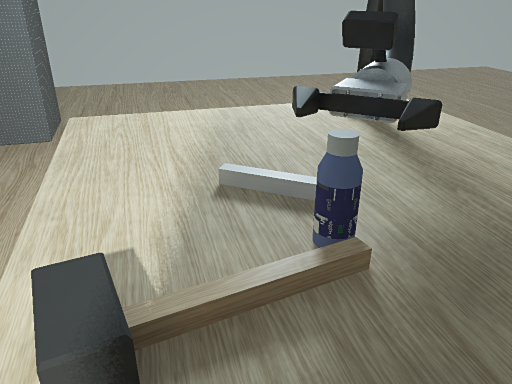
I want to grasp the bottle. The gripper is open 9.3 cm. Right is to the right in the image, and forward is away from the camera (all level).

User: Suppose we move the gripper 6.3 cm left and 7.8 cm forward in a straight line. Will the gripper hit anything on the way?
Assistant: No.
